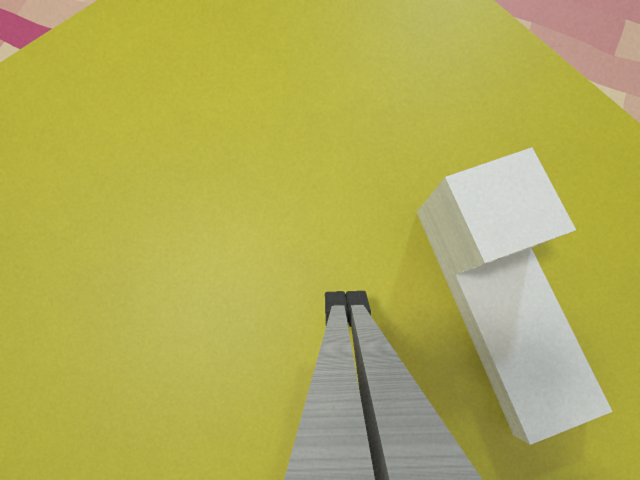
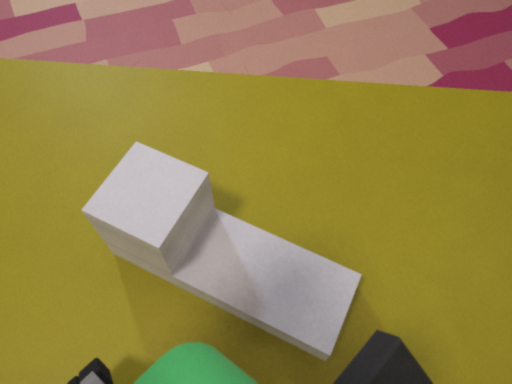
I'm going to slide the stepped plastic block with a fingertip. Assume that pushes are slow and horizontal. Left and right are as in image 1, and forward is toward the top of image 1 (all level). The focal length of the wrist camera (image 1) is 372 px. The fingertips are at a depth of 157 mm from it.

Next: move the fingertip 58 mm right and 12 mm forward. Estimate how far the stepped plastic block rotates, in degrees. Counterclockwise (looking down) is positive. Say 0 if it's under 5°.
0

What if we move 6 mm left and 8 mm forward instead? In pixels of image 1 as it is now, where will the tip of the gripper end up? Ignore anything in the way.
[332, 279]

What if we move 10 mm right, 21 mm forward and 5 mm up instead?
[368, 249]

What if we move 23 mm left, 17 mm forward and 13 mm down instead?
[292, 265]

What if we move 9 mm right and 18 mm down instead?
[362, 302]

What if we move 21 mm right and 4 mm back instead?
[394, 309]

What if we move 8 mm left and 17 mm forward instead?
[326, 259]

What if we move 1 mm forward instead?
[345, 296]

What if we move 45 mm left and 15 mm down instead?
[245, 301]
